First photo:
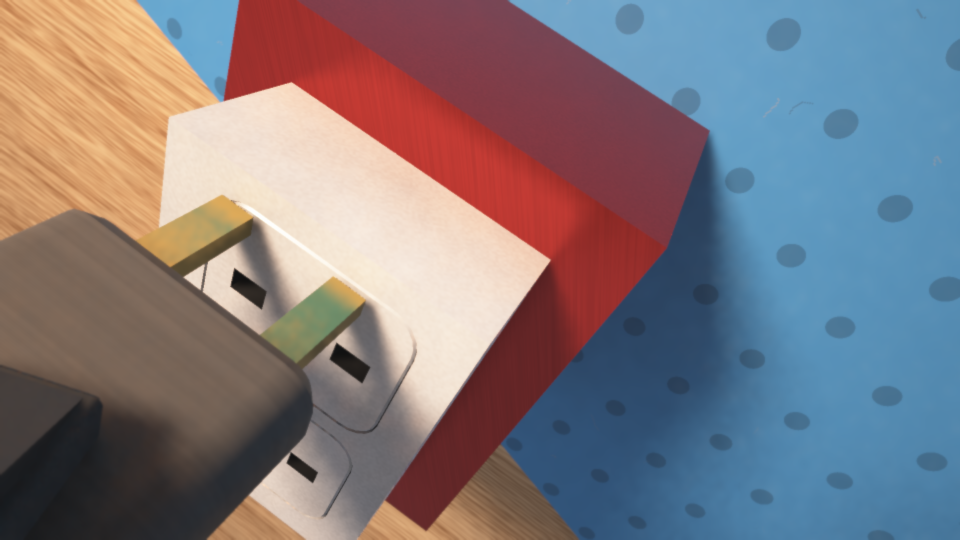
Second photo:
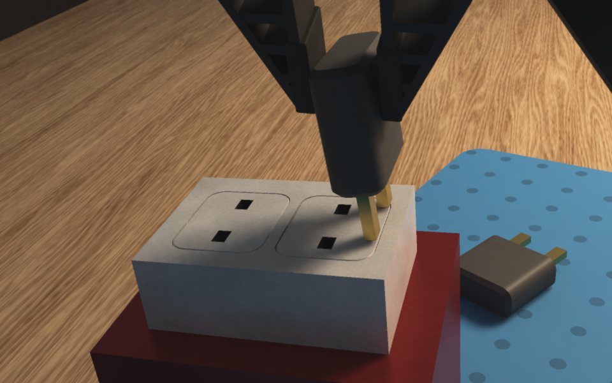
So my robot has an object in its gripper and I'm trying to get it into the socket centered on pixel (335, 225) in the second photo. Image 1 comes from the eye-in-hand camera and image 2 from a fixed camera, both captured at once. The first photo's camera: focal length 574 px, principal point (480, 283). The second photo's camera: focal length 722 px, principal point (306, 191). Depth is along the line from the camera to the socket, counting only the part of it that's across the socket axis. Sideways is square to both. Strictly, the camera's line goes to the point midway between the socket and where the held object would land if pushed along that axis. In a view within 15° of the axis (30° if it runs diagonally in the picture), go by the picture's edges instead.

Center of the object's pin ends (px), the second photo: (379, 219)
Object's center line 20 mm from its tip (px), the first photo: (187, 328)
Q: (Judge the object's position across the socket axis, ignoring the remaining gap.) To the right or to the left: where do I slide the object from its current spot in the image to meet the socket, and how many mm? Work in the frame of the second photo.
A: To the left, 14.9 mm
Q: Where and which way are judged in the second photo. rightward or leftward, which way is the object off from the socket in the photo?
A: rightward
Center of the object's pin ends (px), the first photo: (293, 253)
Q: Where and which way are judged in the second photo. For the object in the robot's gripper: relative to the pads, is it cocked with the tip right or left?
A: Right
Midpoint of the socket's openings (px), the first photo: (298, 325)
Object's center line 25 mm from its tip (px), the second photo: (366, 151)
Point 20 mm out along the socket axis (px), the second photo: (329, 172)
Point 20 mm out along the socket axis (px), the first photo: (206, 398)
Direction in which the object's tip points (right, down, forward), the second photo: [0.20, 0.89, 0.41]
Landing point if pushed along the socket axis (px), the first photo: (295, 252)
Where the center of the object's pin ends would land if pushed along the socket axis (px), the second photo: (379, 221)
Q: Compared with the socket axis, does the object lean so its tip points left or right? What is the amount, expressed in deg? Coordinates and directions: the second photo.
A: 6° right
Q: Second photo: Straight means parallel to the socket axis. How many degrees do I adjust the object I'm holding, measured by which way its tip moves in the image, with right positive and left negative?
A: -6°
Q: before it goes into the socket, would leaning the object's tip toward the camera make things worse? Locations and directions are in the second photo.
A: yes
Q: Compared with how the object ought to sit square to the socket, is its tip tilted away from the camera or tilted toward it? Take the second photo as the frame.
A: Toward it
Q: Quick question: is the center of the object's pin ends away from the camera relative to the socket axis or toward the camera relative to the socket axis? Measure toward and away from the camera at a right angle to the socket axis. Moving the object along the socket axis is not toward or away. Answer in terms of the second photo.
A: Away
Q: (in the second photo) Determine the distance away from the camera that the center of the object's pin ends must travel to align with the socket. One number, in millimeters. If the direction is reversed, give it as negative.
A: -0.7
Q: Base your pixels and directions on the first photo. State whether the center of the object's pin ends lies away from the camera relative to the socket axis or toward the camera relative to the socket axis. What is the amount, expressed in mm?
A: 11.1 mm toward
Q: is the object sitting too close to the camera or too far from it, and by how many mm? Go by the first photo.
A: too close to the camera, 11.1 mm
